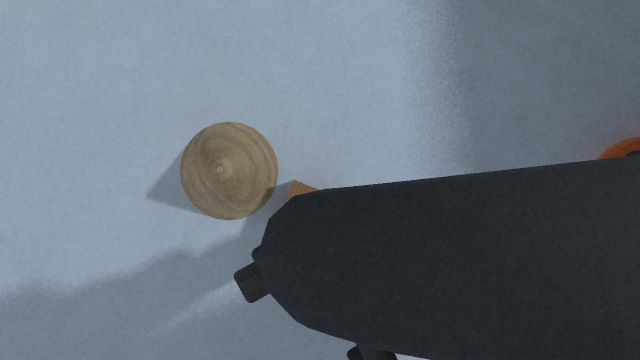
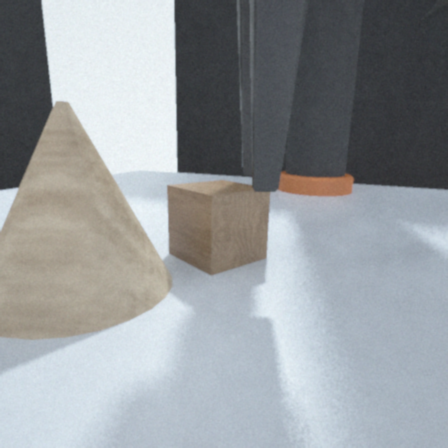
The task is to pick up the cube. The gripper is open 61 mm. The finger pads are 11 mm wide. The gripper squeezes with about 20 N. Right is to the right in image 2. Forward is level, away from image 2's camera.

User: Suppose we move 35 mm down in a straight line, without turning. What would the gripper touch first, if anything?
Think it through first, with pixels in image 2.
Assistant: Path of the gripper's tip: (257, 181) to (254, 245)
Height above the table: 41 mm to 6 mm
Nothing is in the way.
Answer: Nothing
